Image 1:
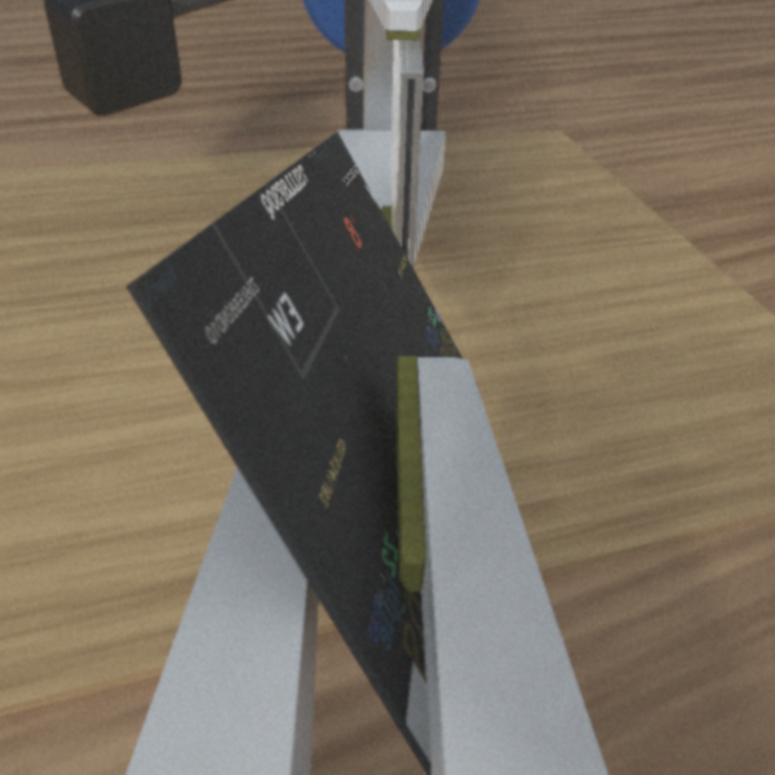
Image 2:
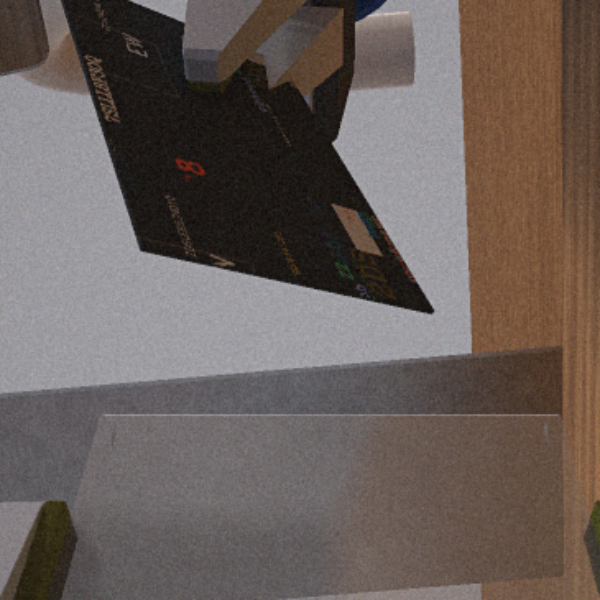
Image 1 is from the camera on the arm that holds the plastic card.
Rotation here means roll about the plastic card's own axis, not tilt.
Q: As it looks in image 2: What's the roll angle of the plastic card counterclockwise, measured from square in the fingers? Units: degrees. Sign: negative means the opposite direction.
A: -30
